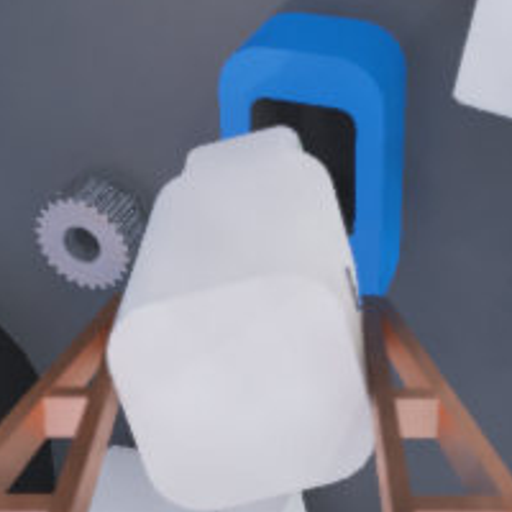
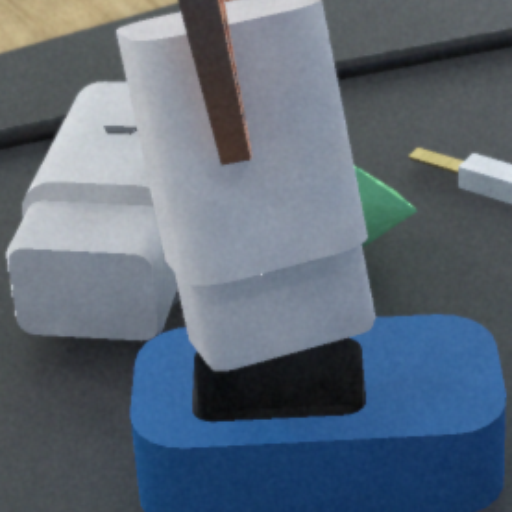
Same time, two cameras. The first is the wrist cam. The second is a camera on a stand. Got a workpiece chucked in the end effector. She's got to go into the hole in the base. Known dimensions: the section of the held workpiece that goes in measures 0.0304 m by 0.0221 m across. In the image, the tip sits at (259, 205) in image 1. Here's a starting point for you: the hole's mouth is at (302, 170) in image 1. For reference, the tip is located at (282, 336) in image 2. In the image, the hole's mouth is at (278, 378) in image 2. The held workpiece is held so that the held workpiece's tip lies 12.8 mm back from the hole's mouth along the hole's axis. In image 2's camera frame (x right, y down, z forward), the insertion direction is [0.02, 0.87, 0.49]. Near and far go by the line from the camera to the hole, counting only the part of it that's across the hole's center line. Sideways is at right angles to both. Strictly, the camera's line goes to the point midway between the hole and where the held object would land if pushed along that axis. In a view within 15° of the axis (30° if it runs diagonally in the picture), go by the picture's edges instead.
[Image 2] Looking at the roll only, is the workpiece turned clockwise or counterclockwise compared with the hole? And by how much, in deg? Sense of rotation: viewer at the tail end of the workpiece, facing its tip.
16 deg counterclockwise
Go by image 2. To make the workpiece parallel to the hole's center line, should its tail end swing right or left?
Right
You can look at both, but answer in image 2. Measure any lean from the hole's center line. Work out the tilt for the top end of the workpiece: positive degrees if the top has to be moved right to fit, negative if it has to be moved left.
+8°
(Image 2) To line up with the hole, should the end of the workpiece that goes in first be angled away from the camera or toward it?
away
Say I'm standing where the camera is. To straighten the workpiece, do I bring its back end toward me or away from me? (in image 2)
Toward
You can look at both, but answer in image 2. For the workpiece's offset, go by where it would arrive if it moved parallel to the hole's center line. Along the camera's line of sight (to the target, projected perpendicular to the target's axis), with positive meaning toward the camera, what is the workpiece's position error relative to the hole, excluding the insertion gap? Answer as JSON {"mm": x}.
{"mm": 4.4}
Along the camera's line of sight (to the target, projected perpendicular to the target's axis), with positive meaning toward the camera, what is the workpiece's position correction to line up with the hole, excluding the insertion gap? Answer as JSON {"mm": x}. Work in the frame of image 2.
{"mm": -4.4}
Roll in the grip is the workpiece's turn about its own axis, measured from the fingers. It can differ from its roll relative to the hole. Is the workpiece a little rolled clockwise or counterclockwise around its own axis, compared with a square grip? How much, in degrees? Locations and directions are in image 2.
16 deg counterclockwise
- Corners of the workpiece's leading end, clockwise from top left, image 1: (186, 151), (292, 123), (330, 257), (227, 283)
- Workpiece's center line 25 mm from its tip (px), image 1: (254, 270)
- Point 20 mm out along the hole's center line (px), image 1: (267, 225)
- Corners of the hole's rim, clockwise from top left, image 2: (194, 343), (360, 335), (367, 414), (191, 423)
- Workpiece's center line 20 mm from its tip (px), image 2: (260, 227)
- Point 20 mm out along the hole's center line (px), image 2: (273, 287)
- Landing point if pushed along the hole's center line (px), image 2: (285, 393)
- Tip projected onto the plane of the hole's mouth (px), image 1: (282, 171)
